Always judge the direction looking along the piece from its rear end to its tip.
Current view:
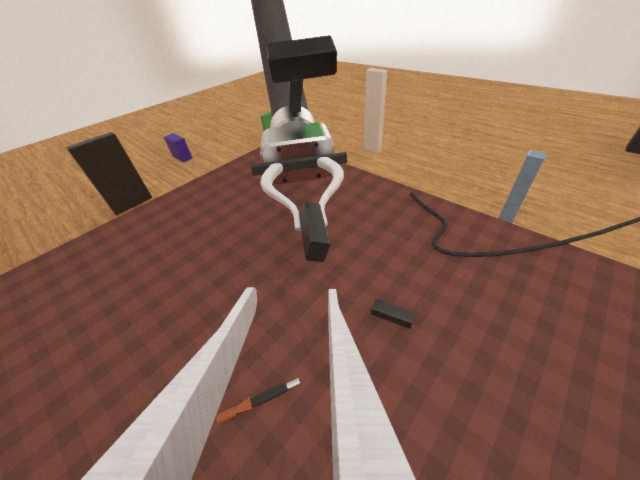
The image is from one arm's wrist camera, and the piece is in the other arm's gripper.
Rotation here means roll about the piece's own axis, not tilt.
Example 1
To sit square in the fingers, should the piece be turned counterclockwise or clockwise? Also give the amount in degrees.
Clockwise, 21°
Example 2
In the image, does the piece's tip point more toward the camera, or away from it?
Toward
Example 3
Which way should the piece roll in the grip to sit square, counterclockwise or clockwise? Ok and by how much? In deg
Clockwise, 21°
